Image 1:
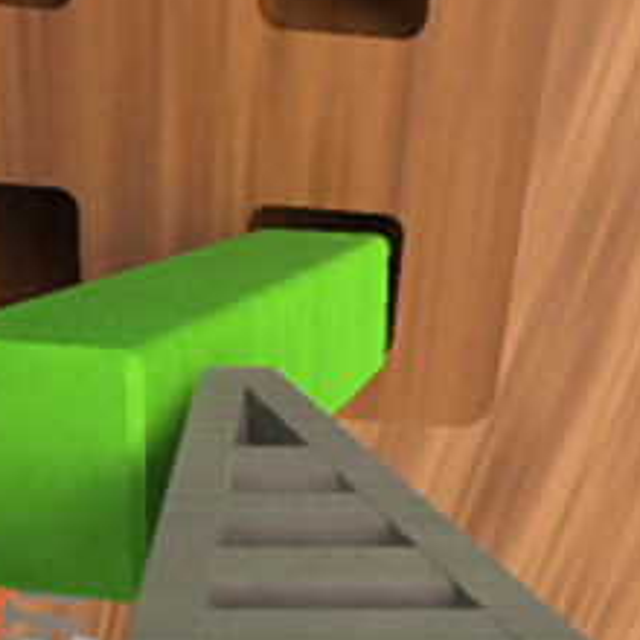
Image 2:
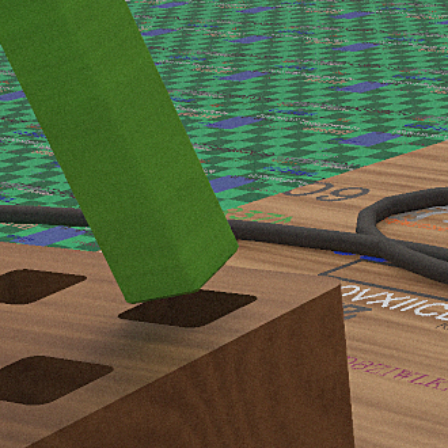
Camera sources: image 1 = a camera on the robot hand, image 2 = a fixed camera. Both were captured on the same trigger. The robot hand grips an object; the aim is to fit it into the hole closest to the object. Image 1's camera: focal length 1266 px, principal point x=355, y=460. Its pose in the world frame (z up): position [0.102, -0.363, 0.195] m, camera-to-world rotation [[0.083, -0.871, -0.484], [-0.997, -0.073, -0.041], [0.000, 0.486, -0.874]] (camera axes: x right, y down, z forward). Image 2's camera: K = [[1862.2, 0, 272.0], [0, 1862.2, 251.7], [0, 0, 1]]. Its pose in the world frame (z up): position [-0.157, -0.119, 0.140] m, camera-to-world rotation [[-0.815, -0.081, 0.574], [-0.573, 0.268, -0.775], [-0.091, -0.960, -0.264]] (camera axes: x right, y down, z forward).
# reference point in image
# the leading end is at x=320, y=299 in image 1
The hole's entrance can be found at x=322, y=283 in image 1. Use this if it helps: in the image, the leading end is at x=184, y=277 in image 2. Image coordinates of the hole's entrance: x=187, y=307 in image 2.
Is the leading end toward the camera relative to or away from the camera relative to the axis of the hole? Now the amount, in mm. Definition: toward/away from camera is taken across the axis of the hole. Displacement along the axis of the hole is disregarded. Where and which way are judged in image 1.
0 mm
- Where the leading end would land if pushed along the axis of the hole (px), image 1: x=321, y=283

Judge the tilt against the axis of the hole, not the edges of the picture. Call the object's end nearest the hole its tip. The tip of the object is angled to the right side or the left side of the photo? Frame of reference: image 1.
It is angled to the right side.

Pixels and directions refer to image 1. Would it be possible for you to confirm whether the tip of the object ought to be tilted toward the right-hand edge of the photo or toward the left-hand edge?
It ought to be tilted toward the left-hand edge.
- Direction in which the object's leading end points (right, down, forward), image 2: [0.39, 0.87, 0.31]

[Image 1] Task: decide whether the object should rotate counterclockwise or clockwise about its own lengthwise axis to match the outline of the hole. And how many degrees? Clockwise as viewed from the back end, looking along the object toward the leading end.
5° clockwise

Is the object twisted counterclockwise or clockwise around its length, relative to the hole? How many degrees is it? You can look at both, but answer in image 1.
5° counterclockwise

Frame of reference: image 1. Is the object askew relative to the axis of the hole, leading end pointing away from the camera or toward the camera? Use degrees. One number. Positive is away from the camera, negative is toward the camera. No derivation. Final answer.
13
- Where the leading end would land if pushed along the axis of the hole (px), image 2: x=187, y=307
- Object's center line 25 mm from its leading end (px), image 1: x=263, y=333
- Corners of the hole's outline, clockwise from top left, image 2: x=110, y=317, x=178, y=286, x=263, y=296, x=198, y=329
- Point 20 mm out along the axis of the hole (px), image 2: x=175, y=198
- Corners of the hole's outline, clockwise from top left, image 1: x=248, y=202, x=406, y=215, x=391, y=359, x=242, y=347
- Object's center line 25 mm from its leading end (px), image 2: x=125, y=152
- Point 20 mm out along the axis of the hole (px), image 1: x=318, y=348

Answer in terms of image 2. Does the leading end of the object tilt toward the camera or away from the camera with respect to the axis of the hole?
Away
